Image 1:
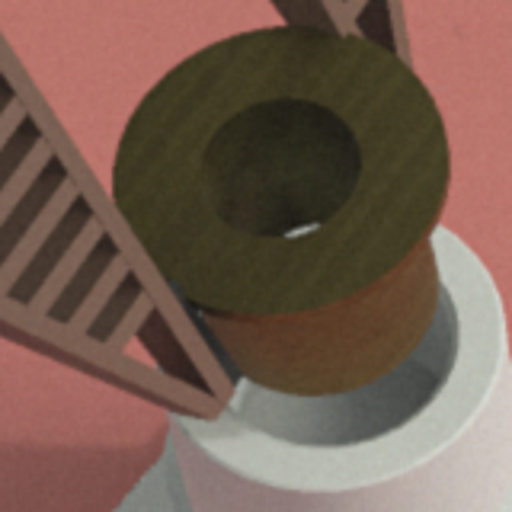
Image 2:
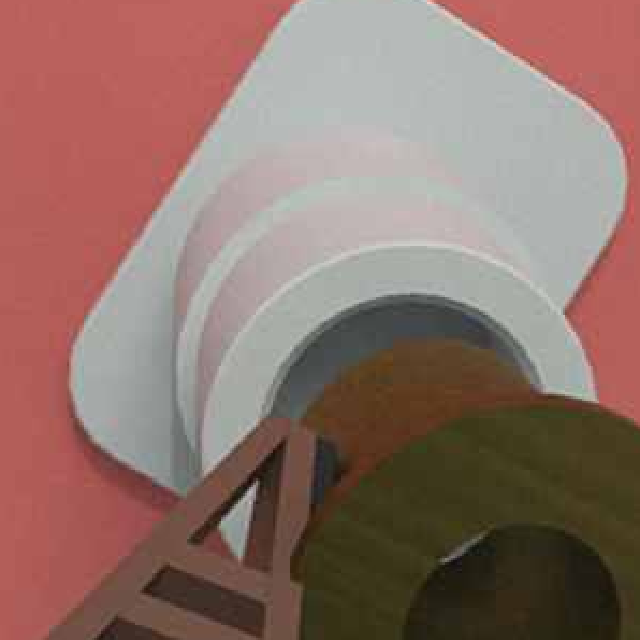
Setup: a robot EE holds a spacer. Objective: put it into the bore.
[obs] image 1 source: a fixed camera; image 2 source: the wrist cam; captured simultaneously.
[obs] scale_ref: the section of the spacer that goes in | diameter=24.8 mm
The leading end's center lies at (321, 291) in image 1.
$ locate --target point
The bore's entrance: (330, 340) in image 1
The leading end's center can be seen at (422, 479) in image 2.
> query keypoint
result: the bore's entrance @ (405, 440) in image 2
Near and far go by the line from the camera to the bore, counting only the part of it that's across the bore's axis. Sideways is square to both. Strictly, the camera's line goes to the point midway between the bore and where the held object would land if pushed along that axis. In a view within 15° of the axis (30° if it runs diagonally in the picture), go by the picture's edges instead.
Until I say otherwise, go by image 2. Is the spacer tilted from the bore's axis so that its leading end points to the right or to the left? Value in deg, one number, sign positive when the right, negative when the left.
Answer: -3.2
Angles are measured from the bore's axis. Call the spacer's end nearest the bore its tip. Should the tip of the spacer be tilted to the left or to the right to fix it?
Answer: The tip should be tilted to the right.
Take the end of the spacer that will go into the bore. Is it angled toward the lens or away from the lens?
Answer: Toward the lens
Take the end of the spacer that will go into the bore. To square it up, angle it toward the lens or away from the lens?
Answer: Away from the lens
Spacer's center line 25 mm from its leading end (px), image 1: (281, 170)
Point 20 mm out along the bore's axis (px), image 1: (310, 234)
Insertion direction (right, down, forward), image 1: [-0.03, 0.56, 0.83]
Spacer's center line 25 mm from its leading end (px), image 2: (510, 630)
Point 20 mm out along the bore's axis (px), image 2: (444, 531)
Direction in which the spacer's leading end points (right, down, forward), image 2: [-0.27, -0.13, 0.95]
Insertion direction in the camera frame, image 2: [-0.19, -0.08, 0.98]
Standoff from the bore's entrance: 9.3 mm
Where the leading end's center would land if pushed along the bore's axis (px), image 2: (405, 440)
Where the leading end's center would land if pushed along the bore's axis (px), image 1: (330, 340)
